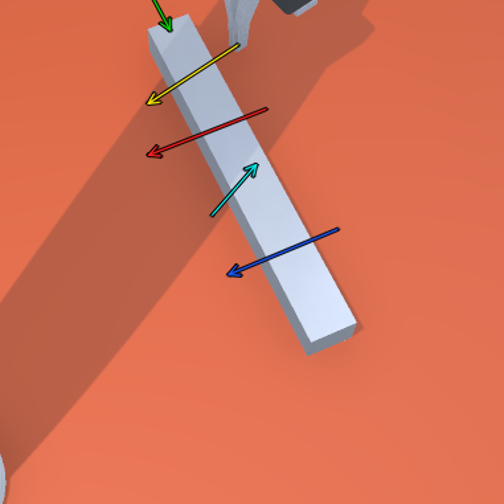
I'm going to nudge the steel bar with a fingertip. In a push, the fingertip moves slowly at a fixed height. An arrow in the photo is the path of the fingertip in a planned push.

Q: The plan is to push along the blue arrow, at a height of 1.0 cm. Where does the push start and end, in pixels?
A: From (337, 229) to (228, 274)

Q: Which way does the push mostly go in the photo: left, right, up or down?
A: left

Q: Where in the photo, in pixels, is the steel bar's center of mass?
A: (244, 175)

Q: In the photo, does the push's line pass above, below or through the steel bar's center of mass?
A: Below it

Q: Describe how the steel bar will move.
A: It slides, and turns clockwise by about 25° (seen from above).
